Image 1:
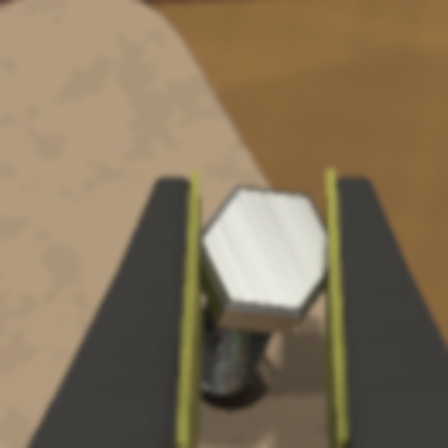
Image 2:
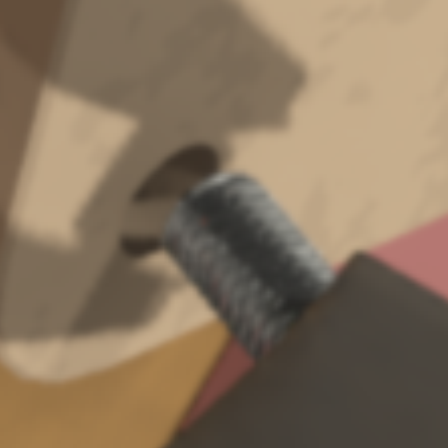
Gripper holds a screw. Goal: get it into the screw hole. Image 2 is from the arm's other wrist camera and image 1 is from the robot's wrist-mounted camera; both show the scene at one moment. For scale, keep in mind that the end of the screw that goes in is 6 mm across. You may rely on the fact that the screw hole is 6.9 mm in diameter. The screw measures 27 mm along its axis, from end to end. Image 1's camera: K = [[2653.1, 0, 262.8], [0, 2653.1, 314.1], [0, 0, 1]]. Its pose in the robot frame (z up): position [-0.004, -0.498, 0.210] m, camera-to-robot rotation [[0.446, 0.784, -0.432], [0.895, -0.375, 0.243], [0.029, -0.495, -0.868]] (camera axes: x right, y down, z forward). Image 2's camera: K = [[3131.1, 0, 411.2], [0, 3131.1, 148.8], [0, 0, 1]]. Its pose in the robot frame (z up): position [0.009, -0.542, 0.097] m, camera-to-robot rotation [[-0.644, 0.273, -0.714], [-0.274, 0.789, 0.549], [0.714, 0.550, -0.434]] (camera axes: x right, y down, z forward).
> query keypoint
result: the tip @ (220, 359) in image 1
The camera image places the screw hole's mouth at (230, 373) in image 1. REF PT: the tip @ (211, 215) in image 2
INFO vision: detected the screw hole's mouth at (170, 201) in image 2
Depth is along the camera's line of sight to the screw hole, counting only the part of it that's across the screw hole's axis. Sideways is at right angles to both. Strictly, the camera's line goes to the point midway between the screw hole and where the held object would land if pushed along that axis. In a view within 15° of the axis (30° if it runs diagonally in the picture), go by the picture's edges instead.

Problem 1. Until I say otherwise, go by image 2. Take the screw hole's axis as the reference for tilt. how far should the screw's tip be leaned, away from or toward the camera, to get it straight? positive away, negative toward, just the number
-10°
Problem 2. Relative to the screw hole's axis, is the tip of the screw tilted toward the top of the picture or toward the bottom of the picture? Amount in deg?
up, 9°
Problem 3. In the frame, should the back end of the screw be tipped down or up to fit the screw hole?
up
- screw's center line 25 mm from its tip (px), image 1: (265, 258)
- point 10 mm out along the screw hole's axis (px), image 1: (232, 312)
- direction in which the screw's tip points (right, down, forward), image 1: [-0.14, 0.30, 0.94]
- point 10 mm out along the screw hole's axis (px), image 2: (309, 315)
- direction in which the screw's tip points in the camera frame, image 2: [-0.54, -0.61, 0.58]
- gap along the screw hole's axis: 2.4 mm
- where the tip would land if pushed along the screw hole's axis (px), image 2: (178, 187)
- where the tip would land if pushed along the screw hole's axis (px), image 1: (220, 373)
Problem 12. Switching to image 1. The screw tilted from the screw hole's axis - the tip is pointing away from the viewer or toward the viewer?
away
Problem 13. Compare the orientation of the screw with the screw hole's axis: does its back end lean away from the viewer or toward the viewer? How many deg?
toward, 12°
